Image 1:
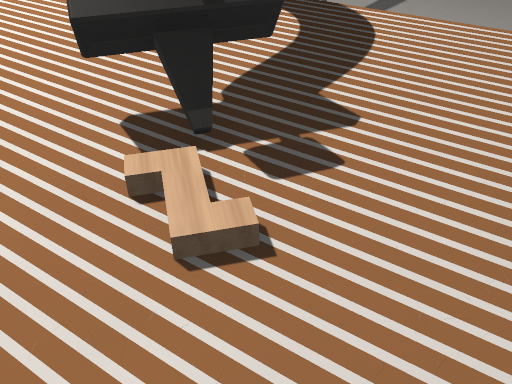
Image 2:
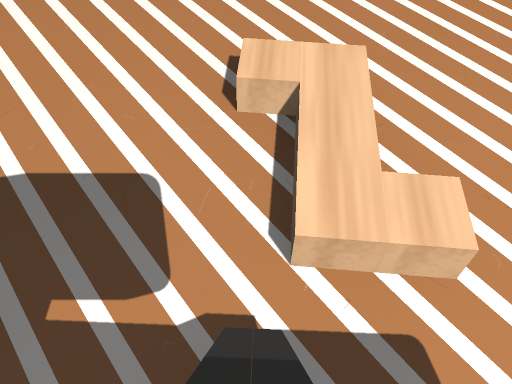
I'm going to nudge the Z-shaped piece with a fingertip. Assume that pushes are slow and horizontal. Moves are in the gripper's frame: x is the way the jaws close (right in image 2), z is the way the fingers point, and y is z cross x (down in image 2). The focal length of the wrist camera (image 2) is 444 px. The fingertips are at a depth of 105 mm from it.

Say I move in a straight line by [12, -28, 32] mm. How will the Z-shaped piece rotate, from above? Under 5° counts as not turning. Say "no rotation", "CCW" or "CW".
no rotation

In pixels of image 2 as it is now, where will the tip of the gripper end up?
[298, 203]
